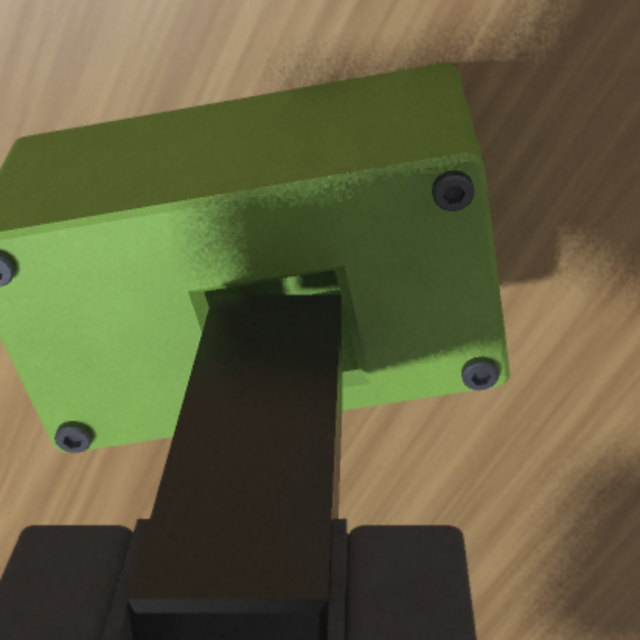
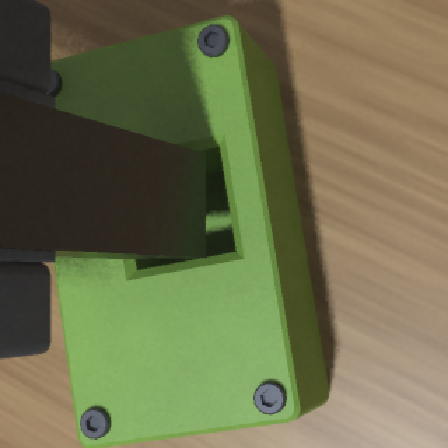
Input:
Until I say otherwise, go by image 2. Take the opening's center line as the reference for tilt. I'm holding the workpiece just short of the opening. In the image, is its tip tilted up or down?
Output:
Up
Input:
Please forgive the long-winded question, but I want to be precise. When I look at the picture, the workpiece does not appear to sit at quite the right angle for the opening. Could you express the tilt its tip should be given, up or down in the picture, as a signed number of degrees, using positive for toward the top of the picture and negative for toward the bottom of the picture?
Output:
-5°
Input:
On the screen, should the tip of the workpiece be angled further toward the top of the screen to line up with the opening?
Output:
No
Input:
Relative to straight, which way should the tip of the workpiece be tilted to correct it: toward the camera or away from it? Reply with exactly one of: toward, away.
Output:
away
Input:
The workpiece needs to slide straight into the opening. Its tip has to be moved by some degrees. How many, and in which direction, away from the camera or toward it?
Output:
7 degrees, away from the camera.
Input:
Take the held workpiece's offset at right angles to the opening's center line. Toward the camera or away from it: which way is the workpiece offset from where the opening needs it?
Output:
Away
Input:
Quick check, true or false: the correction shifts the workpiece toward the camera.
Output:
True
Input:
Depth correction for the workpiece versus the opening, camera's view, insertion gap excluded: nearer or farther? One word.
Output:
nearer
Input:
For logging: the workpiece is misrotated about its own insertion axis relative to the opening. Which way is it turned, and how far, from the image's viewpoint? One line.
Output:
clockwise 10 degrees
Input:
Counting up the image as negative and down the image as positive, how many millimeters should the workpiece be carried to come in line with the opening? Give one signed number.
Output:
-0.8 mm
